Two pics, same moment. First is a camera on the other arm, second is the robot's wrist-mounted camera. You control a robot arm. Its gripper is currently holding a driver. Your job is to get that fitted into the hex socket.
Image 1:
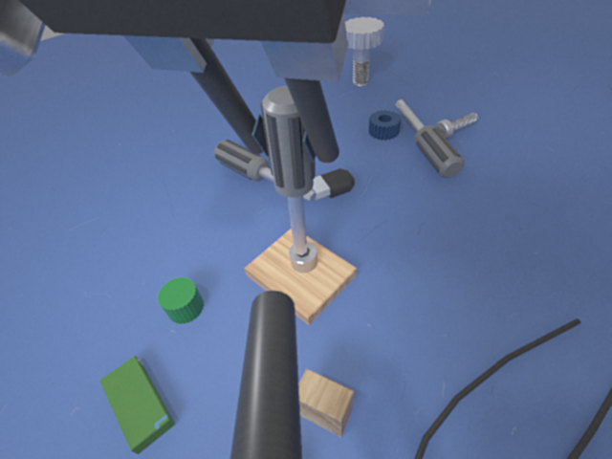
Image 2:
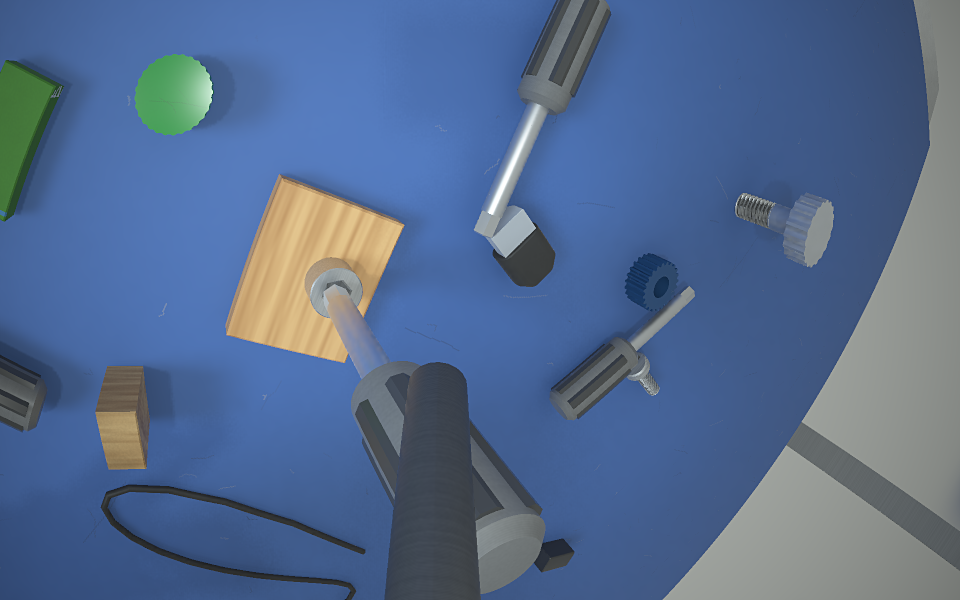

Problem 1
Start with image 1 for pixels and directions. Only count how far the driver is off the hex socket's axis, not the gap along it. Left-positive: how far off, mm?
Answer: 1 mm
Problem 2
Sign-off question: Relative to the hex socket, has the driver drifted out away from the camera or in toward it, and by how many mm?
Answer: In toward the camera, 1 mm
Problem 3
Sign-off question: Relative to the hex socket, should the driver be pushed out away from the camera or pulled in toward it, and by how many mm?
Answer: Out away from the camera, 1 mm
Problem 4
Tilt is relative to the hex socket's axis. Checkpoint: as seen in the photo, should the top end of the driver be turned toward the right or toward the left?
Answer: left
